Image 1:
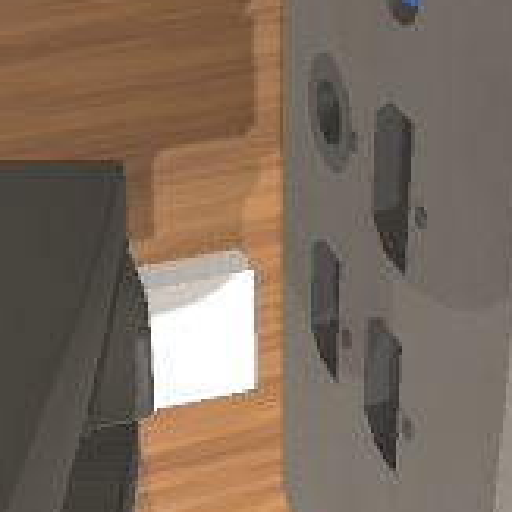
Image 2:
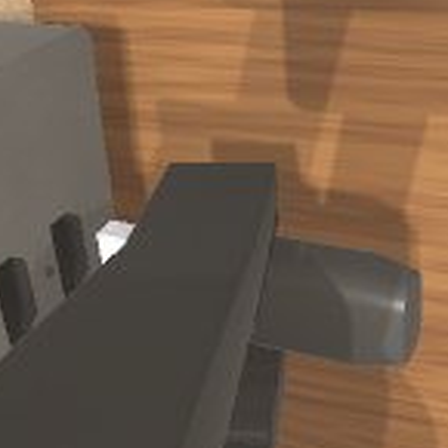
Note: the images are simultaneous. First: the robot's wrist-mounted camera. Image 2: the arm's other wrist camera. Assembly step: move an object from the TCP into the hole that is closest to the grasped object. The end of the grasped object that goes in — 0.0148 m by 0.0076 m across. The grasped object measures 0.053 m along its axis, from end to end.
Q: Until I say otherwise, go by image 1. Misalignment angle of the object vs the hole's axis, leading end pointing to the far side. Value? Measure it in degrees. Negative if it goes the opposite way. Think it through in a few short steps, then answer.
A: If it were straight, the object would be seen about 76° from end-on
It's seen about 76° from end-on
Its tail end leans 76 - 76 = 0°
=> 0

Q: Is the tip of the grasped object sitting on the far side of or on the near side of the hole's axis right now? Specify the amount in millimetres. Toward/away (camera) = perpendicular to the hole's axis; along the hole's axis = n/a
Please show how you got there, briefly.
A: Image 1: leading end at [245, 311], hole at [324, 304]
Image 2: leading end at [114, 259], hole at [71, 252]
Let g be the gap along the axis, d the offset away from image 1's camera, and s the offset downward in image 1
s ≈ -0.8 mm
In image 1 it looks 8.6 mm out along the axis: 0.95 g + 0.31 d = 8.6
In image 2 it looks -0.7 mm across the axis (down is positive): -0.96 d - 0.3 s = -0.7
Solving: g = 8.7 mm, d = 1.0 mm
=> 1.0 mm to the far side

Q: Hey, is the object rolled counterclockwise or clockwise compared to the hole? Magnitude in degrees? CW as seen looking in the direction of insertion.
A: 1 degree counterclockwise
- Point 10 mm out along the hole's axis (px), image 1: [236, 320]
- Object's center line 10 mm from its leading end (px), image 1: [154, 328]
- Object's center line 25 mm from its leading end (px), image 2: [243, 286]
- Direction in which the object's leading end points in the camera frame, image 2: [-0.95, -0.13, 0.29]
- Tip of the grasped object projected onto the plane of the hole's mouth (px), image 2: [75, 249]
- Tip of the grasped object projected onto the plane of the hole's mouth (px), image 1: [320, 297]
